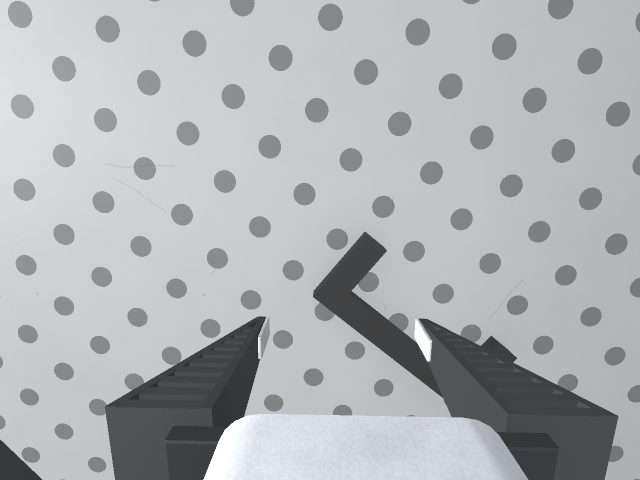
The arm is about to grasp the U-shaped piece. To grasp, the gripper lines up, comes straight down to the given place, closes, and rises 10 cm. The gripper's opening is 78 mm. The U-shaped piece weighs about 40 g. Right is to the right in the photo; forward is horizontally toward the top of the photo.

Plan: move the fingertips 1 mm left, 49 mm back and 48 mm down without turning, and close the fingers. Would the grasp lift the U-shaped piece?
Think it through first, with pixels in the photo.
Open fingertips: (282, 358) and (391, 360)
Their height above the table: 9 mm
Way in: a finger hits the U-shaped piece at (394, 356).
Answer: No

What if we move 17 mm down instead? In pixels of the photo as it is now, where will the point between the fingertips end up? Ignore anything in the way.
(340, 313)

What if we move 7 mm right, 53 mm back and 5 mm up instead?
(352, 419)

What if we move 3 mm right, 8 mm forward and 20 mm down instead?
(345, 298)

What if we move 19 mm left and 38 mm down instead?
(309, 299)
